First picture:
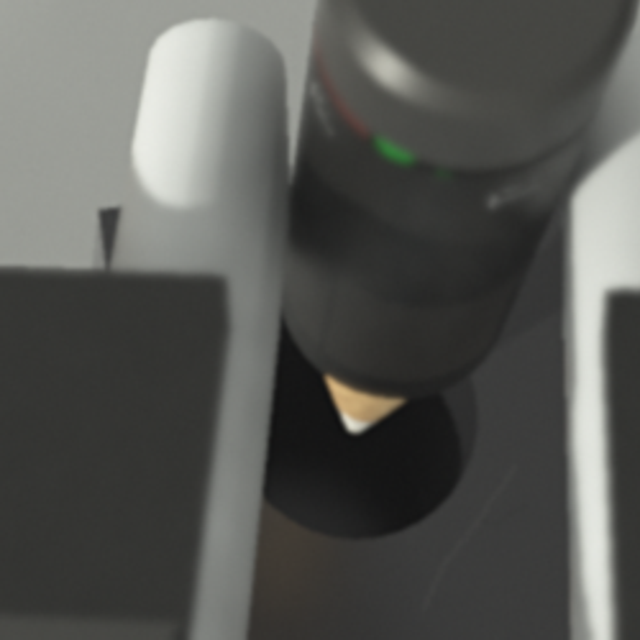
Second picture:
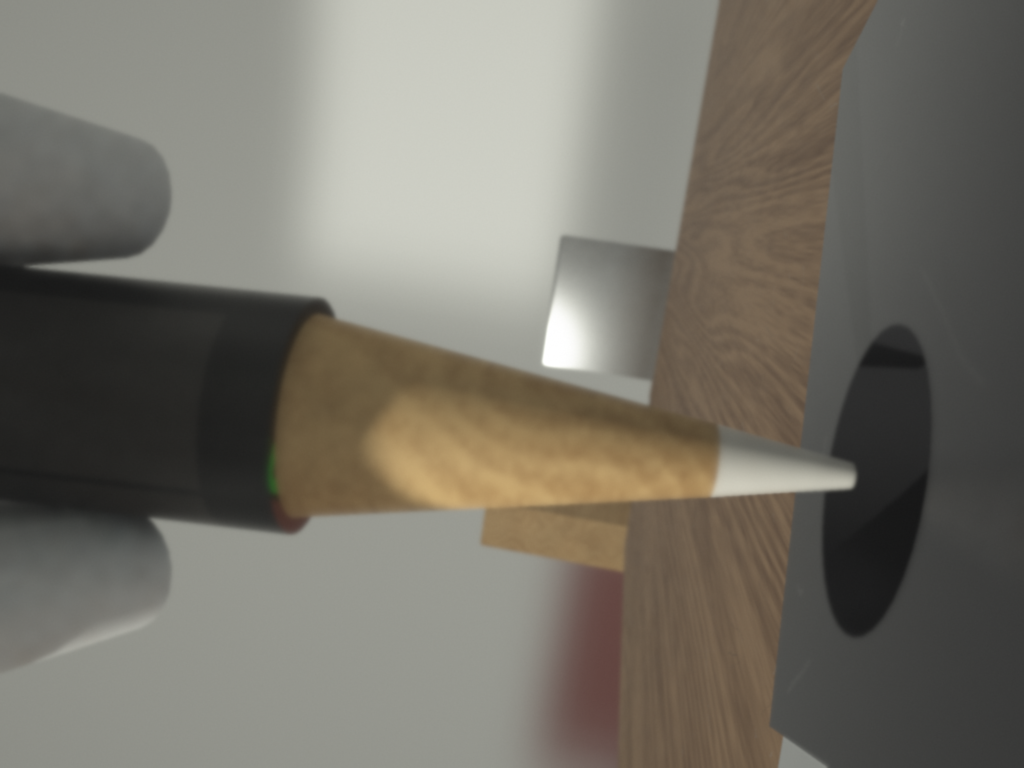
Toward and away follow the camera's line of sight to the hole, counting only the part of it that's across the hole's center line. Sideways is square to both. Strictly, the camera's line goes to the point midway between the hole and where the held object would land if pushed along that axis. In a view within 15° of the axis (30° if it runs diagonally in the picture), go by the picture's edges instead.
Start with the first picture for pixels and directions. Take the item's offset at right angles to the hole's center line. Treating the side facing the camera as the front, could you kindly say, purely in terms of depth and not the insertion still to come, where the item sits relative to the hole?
In front of it

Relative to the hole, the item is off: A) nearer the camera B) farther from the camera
A

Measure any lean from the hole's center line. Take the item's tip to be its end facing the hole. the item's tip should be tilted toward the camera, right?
yes

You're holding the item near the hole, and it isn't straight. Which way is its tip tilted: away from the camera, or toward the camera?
away

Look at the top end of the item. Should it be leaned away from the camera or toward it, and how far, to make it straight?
Away from the camera, 4 degrees

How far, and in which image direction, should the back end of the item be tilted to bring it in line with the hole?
2° to the right

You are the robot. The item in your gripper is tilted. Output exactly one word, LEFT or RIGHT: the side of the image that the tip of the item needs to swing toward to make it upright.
LEFT
